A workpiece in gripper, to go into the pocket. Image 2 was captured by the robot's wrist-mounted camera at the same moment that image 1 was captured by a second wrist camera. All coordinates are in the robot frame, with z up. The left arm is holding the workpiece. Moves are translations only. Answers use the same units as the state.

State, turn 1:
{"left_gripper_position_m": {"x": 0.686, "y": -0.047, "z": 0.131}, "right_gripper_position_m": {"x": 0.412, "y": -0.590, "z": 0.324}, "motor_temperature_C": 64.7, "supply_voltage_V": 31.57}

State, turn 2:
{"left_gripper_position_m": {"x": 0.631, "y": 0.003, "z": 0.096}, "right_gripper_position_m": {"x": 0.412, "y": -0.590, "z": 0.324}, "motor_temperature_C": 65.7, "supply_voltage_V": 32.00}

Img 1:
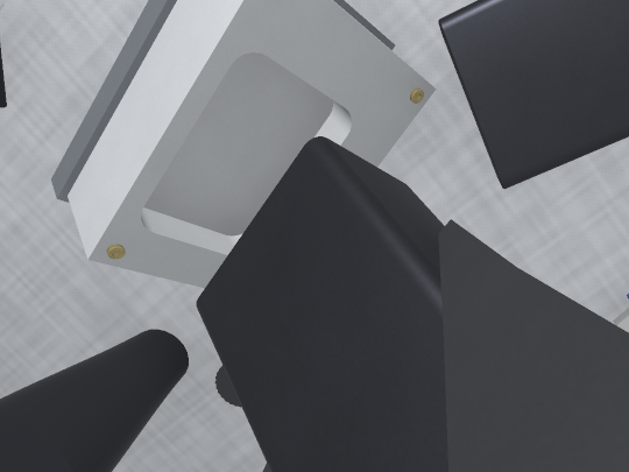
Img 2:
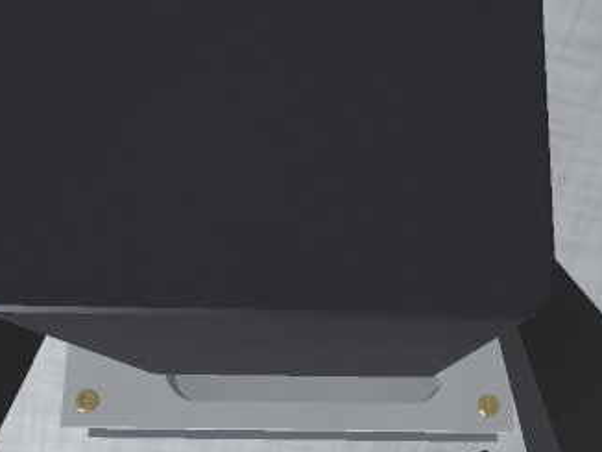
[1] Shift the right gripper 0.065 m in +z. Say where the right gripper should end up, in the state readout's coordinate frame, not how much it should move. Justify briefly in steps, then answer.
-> Now at {"x": 0.412, "y": -0.590, "z": 0.324}
Move by {"x": 0.000, "y": 0.000, "z": 0.065}
x: 0.412 + 0.000 = 0.412
y: -0.590 + 0.000 = -0.590
z: 0.324 + 0.065 = 0.389
Answer: {"x": 0.412, "y": -0.590, "z": 0.389}

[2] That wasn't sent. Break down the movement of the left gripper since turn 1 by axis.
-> {"x": -0.055, "y": 0.050, "z": -0.035}
